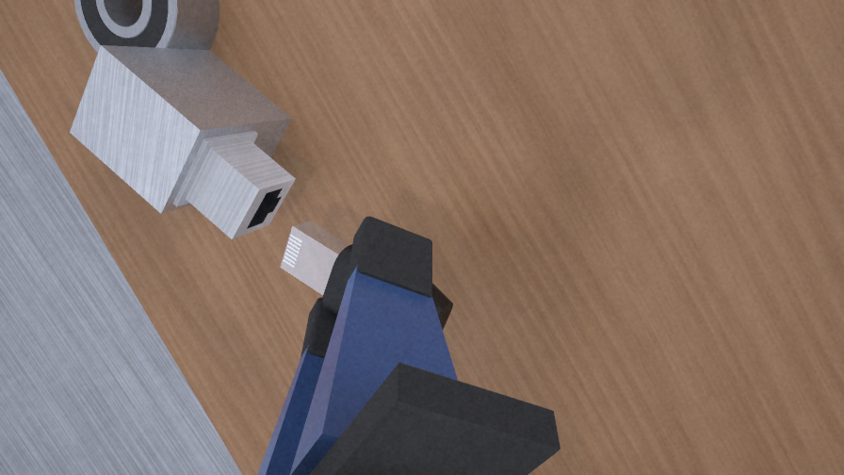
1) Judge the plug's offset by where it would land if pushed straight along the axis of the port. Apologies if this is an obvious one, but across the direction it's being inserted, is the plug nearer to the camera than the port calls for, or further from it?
nearer
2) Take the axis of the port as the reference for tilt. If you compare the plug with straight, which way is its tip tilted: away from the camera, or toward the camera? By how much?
Away from the camera, 13 degrees
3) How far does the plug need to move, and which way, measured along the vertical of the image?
1.7 mm toward the top
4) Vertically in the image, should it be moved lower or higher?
Higher
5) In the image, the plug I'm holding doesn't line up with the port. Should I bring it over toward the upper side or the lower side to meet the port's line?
upper
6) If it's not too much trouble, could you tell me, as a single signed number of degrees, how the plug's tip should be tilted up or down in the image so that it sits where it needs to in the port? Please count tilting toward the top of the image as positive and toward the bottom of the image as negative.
+8°
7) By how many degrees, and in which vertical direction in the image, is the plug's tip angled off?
8° down
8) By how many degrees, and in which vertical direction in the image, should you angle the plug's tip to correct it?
8° up
